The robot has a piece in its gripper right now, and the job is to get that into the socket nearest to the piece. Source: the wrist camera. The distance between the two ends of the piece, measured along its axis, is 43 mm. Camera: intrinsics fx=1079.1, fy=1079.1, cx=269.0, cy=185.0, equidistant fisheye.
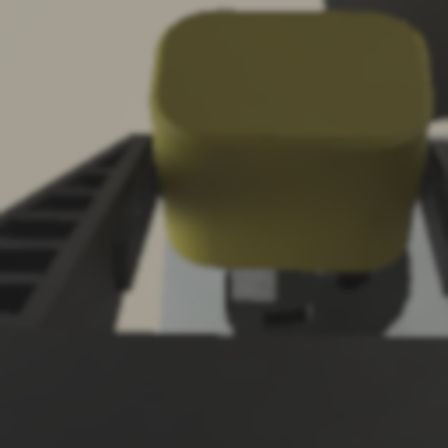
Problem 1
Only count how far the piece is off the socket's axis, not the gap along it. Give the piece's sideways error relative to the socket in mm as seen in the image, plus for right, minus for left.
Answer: -3.3 mm

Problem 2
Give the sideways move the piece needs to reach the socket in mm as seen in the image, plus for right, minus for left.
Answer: +3.3 mm

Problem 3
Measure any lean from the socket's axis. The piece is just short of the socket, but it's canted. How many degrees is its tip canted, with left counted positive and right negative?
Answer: +13°
